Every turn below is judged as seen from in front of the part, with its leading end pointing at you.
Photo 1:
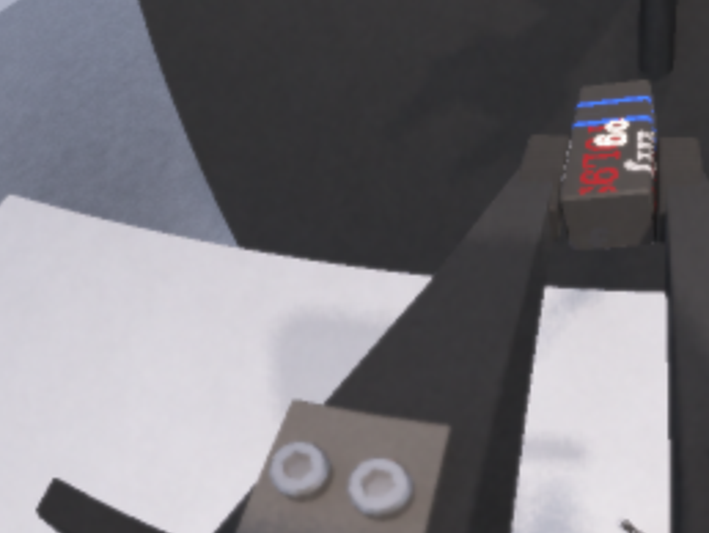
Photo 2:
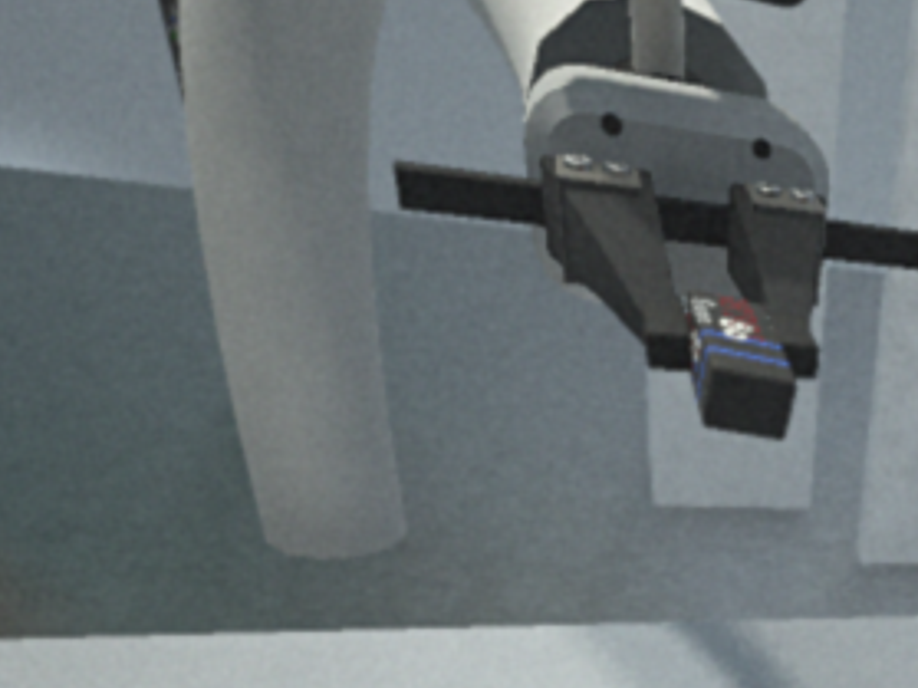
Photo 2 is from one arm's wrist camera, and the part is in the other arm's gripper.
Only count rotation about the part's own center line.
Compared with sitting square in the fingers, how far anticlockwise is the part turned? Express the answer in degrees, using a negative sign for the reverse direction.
-8
